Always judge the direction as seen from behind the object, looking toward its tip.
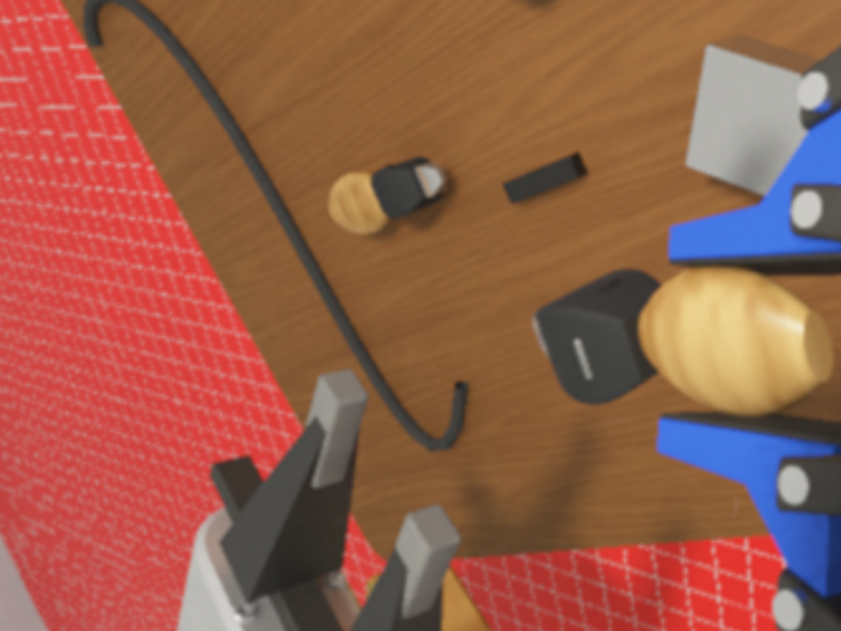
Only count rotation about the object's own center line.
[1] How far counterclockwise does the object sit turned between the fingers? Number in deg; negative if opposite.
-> 27.2
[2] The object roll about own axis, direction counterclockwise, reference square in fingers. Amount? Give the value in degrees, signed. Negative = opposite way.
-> 27.2
